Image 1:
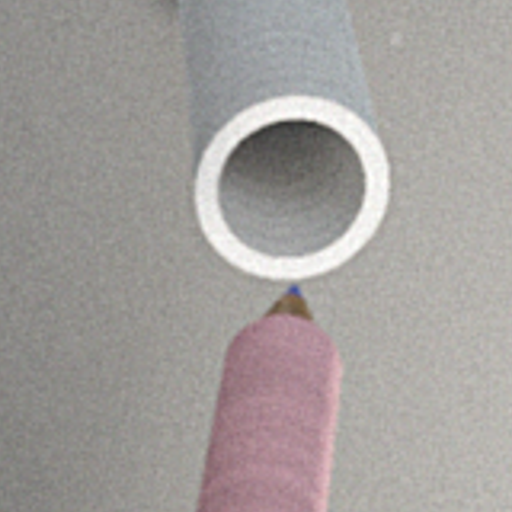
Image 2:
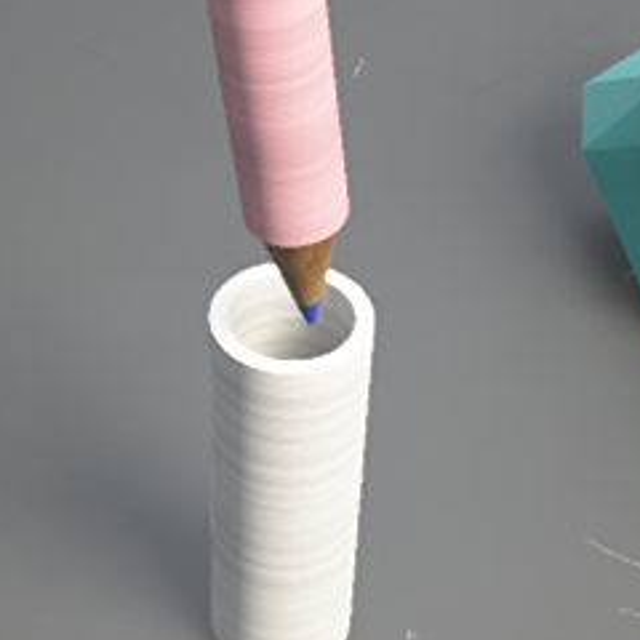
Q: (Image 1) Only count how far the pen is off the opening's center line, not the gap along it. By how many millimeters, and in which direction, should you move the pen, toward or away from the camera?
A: 7.5 mm toward the camera
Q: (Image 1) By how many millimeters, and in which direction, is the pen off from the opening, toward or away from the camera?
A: 7.5 mm away from the camera
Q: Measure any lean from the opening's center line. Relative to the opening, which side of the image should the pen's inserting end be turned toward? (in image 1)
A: Left
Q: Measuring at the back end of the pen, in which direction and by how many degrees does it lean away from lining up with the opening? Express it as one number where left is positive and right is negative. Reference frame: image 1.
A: +7.8°
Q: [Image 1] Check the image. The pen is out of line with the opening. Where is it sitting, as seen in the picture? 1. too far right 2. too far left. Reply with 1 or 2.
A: 2
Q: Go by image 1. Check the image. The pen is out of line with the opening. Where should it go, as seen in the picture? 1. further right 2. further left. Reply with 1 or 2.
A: 1
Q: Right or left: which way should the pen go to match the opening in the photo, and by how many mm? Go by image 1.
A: Right, 1.3 mm
